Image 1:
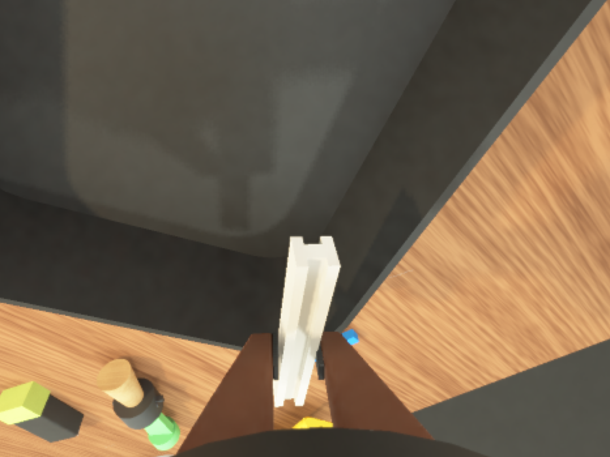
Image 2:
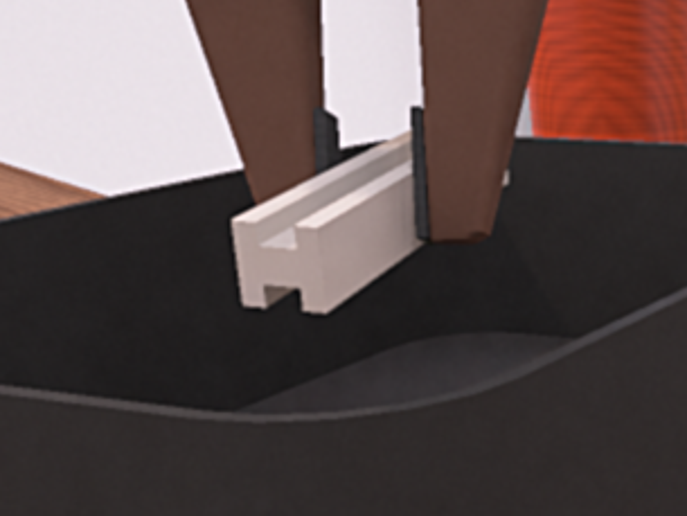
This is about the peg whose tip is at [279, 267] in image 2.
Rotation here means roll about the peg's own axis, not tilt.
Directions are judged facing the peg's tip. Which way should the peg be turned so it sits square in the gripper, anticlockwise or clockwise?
anticlockwise

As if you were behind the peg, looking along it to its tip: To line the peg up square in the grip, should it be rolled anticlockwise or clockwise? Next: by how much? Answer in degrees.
5° clockwise
